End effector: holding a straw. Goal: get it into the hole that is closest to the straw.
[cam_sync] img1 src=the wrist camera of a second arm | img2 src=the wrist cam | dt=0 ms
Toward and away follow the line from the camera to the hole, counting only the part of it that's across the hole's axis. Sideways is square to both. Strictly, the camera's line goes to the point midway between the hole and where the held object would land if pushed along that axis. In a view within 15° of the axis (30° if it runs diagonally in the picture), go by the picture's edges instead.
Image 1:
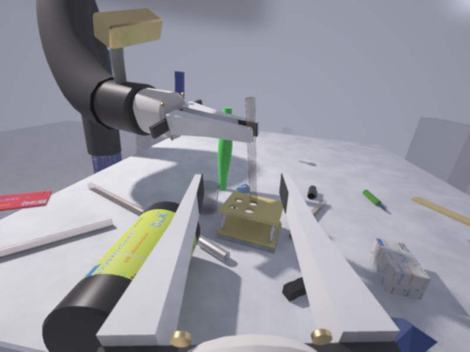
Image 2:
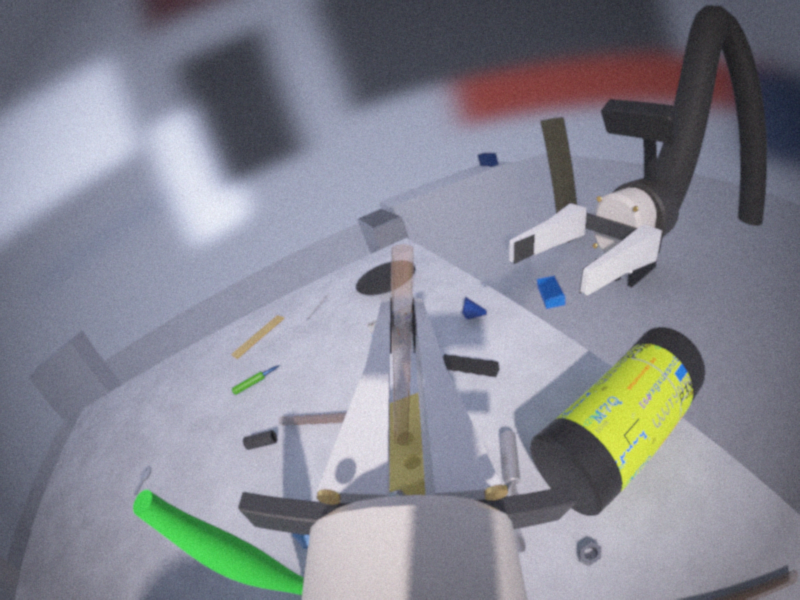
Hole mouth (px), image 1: (253,203)
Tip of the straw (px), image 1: (253,200)
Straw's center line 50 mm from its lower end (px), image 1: (252,169)
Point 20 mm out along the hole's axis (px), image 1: (255,188)
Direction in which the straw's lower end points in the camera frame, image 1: [0.06, 0.79, 0.61]
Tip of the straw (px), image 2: (400,439)
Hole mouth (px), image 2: (405,438)
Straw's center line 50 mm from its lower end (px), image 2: (401,388)
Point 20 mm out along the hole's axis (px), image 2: (395,422)
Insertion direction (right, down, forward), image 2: [0.31, 0.82, 0.49]
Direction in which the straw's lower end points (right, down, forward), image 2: [0.00, 0.86, 0.50]
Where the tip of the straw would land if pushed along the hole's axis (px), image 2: (401,440)
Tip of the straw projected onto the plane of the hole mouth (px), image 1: (253,202)
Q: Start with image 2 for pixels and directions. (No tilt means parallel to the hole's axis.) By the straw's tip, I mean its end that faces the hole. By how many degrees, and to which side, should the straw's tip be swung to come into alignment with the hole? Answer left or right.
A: 17 degrees, right
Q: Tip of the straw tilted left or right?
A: Left
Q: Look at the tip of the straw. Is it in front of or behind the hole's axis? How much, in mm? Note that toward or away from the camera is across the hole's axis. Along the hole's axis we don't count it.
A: In front, 0.2 mm
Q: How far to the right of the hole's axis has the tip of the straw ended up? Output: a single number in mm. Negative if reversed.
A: -2.9
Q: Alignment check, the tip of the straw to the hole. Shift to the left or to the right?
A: Right
